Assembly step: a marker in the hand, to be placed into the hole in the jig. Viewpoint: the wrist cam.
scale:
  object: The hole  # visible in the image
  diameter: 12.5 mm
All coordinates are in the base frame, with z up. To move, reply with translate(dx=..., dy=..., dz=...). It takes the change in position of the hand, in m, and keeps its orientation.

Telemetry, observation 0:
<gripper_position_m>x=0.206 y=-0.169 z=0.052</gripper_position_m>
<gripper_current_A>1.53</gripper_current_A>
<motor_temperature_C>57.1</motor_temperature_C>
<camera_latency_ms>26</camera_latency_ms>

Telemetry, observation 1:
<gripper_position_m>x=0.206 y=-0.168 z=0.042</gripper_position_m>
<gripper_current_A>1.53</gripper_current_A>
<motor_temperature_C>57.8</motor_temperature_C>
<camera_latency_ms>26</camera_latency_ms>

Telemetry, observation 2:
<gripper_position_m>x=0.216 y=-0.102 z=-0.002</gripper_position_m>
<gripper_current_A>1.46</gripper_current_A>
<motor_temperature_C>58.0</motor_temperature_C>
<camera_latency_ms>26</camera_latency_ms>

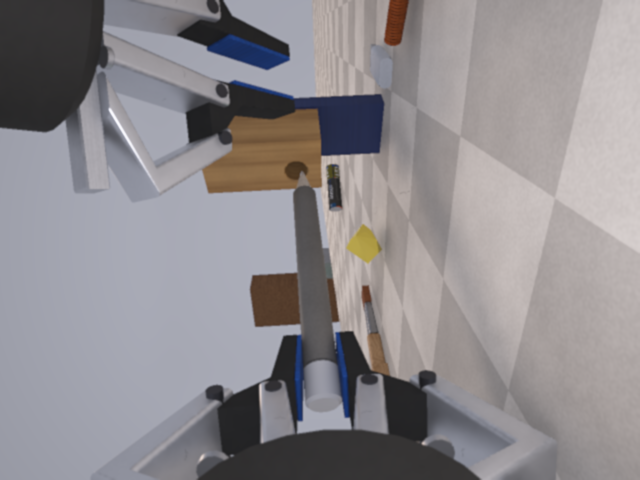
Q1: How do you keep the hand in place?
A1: translate(dx=0.000, dy=0.000, dz=0.000)
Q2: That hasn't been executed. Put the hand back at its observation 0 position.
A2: translate(dx=-0.010, dy=-0.067, dz=0.054)
